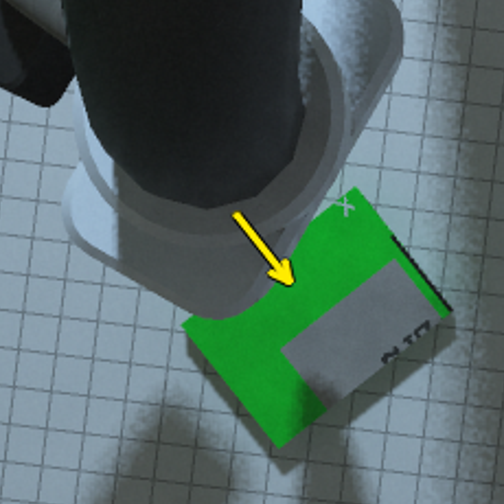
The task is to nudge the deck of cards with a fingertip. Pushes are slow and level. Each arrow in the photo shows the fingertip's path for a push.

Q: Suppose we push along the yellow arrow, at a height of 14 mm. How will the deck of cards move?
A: It slides along with almost no turn.
